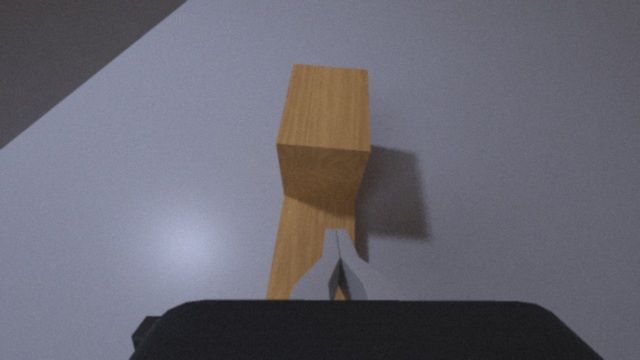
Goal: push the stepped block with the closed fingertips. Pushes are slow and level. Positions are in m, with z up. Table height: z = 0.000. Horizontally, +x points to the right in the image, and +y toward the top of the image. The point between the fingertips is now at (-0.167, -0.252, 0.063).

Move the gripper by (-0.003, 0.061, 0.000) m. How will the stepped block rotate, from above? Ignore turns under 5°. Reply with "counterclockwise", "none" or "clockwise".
none

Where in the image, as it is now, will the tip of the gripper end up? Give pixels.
(325, 131)

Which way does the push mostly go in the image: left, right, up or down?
up

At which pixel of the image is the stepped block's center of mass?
(321, 170)

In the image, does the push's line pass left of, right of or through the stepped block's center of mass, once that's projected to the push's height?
Through it
